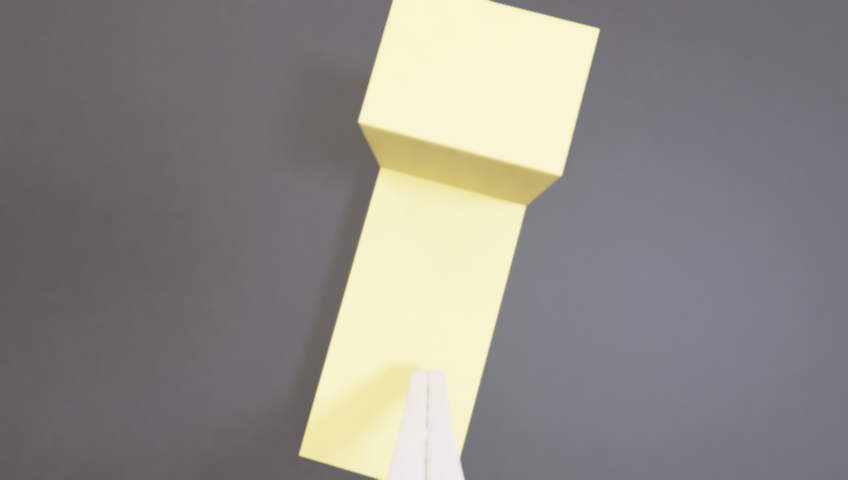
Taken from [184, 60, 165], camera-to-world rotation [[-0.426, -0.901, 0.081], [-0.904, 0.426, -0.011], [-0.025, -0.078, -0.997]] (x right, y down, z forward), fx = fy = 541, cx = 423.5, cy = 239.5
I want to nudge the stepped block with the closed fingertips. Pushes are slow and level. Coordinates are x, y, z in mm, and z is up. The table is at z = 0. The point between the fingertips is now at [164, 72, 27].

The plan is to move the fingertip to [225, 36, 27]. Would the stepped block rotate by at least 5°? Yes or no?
No

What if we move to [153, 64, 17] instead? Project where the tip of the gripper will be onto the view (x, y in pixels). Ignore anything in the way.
[473, 395]

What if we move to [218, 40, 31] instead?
[452, 127]

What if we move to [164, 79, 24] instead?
[403, 385]

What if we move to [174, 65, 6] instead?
[436, 321]
